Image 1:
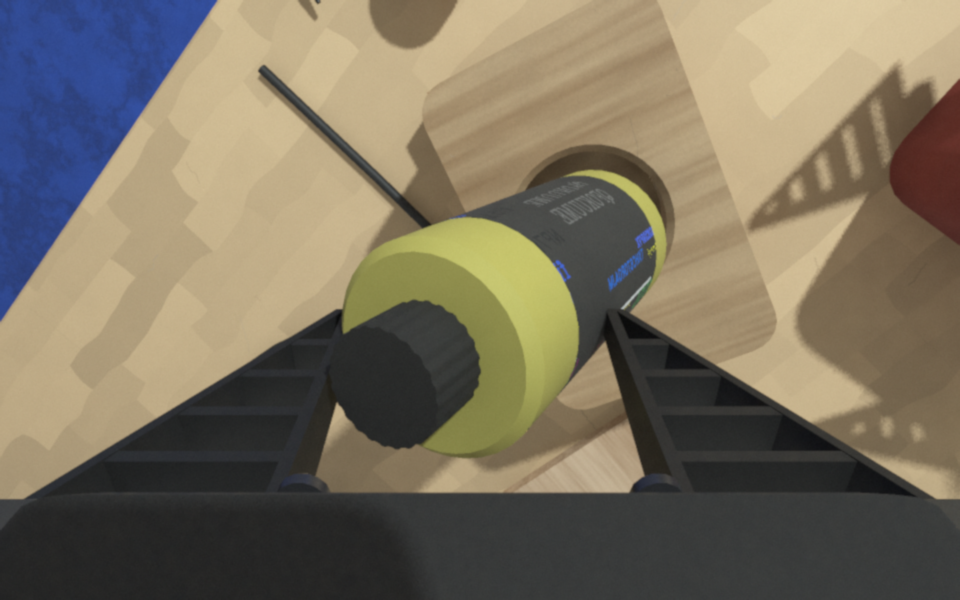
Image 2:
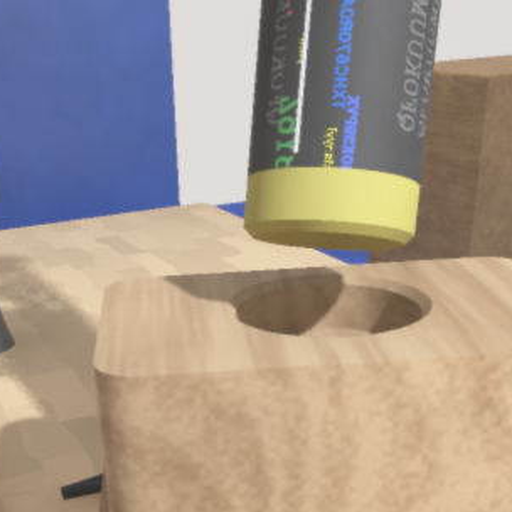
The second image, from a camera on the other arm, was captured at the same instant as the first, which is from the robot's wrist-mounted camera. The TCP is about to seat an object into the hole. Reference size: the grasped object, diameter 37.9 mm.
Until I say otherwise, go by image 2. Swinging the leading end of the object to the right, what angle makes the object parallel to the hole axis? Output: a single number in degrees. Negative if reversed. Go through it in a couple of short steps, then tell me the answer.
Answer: Leading end at (326, 241)
30 mm back along its center line: (340, 98)
If it were straight, that would be at (331, 93)
The difference has a component of 9.9 px to the right
At about 4.78 px/mm, that's 9.9 / 4.78 = 2.1 mm
Its tail end leans asin(2.1 / 30) = 4° that way, so its leading end points to the left
Answer: +4
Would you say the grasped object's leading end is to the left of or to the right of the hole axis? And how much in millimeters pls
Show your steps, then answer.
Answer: Leading end at (326, 241), hole at (327, 302)
Gap along the axis ≈ 14.3 mm
Pushed straight in, it lands at (324, 304)
Its miss has a component of 2.8 px to the left
Scale that way ≈ 4.34 px/mm
Offset = 2.8 / 4.34 = 0.6 mm
Answer: 0.6 mm left
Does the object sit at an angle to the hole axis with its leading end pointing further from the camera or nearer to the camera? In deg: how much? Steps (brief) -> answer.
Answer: If it were straight, the object would be seen about 76° from end-on
It's seen about 96° from end-on
Its tail end leans 96 - 76 = 20° further from the camera, so its leading end points nearer to the camera
Answer: 20° nearer
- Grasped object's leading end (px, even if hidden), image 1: (595, 241)
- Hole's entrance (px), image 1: (589, 229)
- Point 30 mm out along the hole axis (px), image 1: (593, 254)
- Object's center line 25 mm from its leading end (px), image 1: (560, 265)
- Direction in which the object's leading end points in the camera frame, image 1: [0.48, -0.30, 0.83]
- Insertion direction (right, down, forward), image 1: [0.14, -0.31, 0.94]
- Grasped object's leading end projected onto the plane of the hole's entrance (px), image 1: (593, 230)
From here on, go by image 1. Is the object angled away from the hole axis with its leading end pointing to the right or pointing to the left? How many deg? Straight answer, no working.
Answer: 21° right
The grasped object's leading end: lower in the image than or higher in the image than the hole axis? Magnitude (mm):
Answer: 0.3 mm lower
